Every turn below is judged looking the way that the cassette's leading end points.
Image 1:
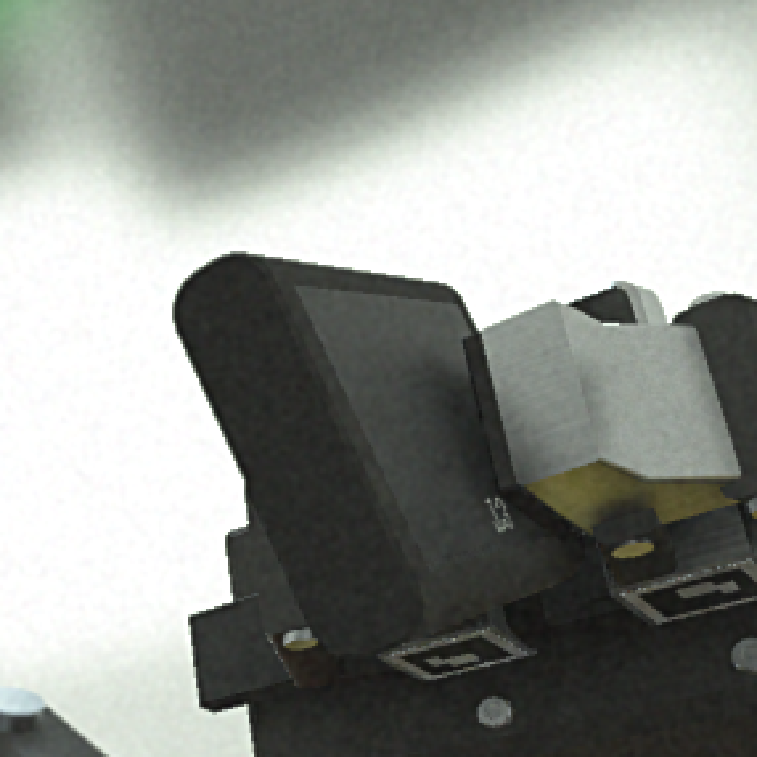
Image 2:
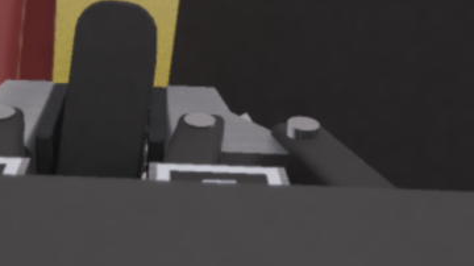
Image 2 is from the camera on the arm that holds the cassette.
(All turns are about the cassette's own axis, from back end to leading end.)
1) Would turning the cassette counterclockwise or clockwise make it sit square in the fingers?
Counterclockwise
